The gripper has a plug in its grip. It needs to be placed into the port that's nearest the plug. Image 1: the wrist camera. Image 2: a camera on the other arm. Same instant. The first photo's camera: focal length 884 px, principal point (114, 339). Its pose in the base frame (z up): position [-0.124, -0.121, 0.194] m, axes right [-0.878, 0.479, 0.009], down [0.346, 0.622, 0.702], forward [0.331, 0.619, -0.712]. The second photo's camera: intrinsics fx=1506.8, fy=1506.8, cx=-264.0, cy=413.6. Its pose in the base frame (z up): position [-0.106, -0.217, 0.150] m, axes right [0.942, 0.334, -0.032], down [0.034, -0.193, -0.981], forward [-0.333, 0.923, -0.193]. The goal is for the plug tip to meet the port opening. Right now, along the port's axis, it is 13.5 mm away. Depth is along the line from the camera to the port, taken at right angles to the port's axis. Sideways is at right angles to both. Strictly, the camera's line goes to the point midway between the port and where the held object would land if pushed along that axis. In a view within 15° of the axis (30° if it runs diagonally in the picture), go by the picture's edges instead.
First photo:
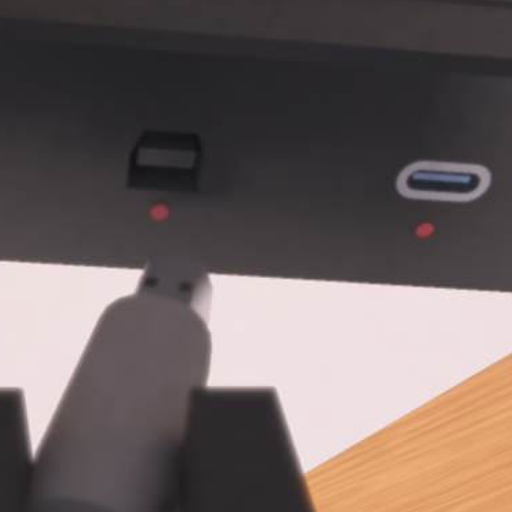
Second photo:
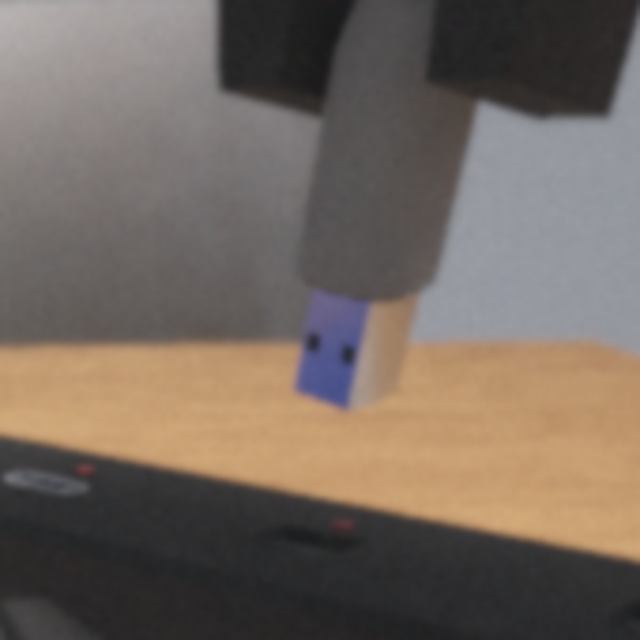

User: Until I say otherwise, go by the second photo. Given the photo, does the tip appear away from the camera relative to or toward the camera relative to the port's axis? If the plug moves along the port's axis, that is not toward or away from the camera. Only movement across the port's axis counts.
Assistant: Away
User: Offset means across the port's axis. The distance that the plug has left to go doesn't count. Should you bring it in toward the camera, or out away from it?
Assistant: In toward the camera
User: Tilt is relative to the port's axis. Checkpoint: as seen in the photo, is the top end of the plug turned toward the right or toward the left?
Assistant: right
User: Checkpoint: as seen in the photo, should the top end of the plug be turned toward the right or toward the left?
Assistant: left
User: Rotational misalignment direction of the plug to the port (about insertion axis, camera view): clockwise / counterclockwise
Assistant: counterclockwise
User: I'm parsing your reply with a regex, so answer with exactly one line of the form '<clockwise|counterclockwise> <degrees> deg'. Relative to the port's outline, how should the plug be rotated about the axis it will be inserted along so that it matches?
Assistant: clockwise 5 deg
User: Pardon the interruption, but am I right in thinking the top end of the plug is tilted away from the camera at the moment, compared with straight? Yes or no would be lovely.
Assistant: No
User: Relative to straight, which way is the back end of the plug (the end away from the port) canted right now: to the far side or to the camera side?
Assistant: Camera side
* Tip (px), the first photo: (176, 287)
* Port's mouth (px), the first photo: (166, 162)
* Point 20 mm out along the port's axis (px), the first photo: (177, 276)
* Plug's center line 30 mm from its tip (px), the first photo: (109, 471)
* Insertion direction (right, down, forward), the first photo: [-0.01, -0.70, 0.71]
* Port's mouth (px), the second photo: (302, 540)
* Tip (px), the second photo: (338, 390)
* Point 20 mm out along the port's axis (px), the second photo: (311, 332)
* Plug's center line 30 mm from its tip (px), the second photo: (404, 86)
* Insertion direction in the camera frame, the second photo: [0.03, 0.98, 0.19]
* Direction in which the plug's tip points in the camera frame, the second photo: [0.00, 0.88, 0.48]
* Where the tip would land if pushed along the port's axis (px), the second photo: (332, 524)
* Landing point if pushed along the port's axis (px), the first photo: (169, 212)
